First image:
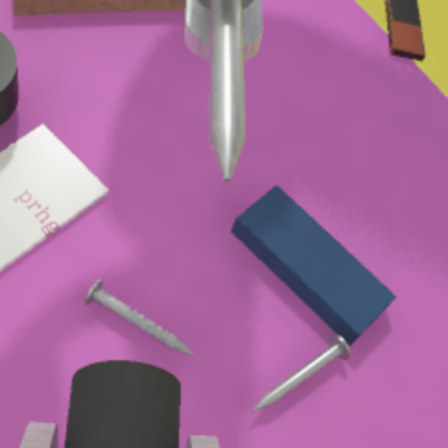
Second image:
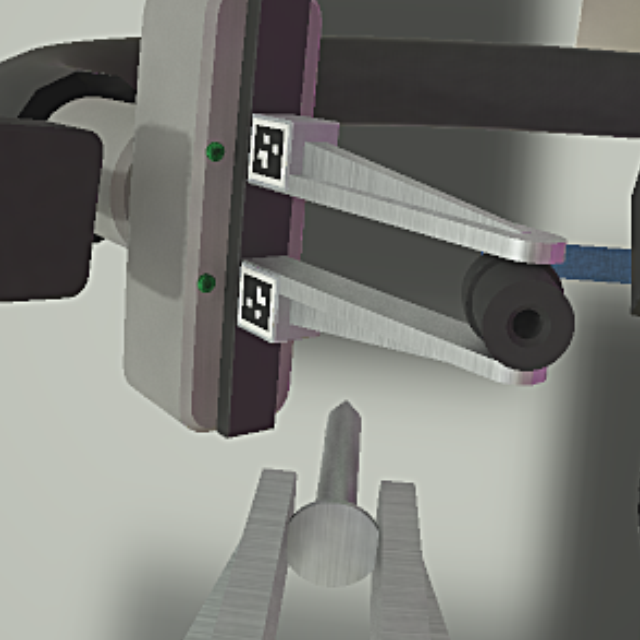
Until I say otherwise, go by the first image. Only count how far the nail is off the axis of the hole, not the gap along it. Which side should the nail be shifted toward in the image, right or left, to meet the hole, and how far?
Left, 13.1 mm
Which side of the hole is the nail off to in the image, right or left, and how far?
Right, 13.1 mm
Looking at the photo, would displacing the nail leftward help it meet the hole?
Yes
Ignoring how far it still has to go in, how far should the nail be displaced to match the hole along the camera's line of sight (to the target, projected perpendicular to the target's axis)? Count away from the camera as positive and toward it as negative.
+30.3 mm
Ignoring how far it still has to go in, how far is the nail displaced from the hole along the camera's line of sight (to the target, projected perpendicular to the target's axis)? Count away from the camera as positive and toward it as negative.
-30.3 mm
